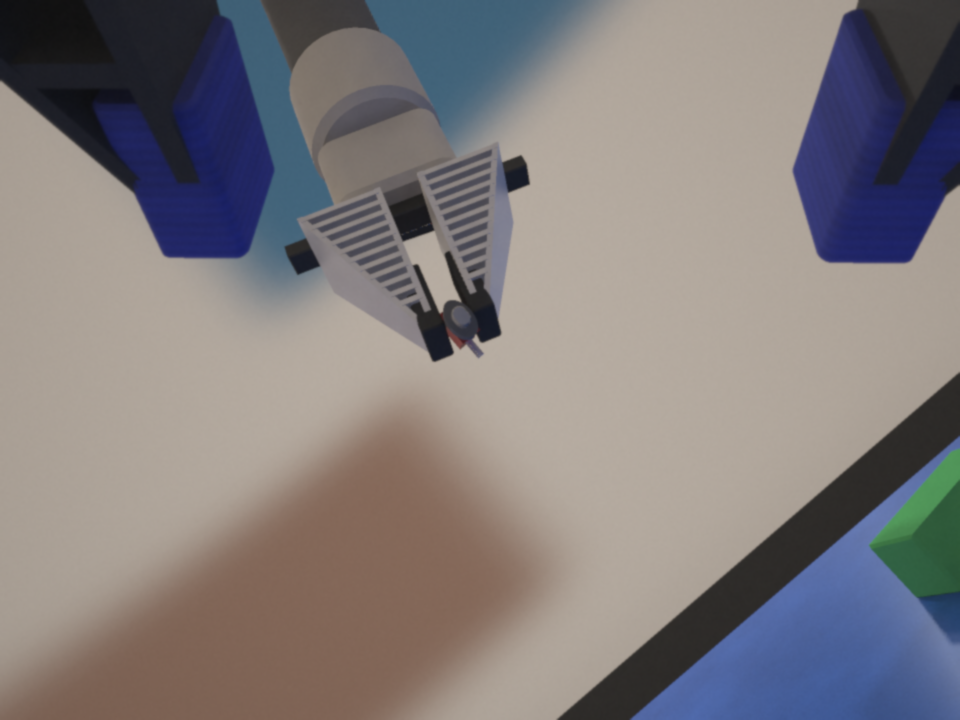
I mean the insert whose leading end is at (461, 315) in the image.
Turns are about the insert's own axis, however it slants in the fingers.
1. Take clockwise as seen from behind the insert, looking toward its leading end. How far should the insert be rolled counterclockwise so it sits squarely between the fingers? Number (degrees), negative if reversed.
18

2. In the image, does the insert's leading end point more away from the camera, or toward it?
Toward
